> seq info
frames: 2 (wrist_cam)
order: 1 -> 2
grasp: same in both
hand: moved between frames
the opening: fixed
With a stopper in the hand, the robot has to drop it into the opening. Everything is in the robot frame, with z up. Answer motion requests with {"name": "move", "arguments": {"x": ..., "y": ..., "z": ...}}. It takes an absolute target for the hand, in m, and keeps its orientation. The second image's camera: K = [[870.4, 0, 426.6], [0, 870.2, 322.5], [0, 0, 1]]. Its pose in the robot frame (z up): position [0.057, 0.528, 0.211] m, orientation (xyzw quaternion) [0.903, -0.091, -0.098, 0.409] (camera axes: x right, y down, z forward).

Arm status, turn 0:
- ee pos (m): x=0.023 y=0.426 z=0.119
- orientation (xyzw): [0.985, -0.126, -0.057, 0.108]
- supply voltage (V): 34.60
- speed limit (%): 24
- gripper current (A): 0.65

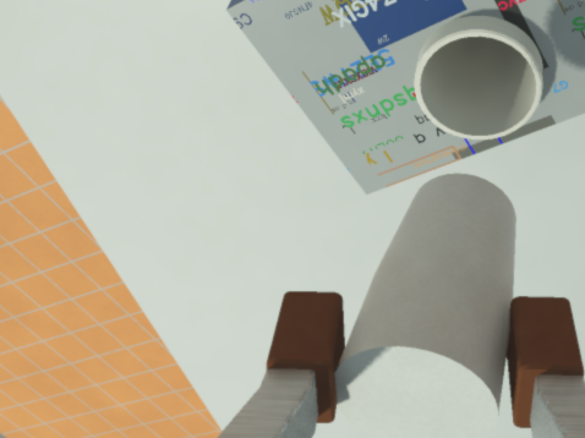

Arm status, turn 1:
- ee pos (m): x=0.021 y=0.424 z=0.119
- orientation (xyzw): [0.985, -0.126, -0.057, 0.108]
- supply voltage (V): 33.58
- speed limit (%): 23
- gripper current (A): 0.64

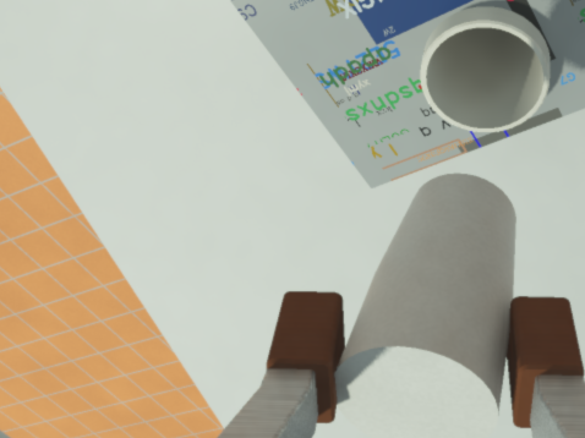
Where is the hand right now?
x=0.021 y=0.424 z=0.119
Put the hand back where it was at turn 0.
{"name": "move", "arguments": {"x": 0.023, "y": 0.426, "z": 0.119}}
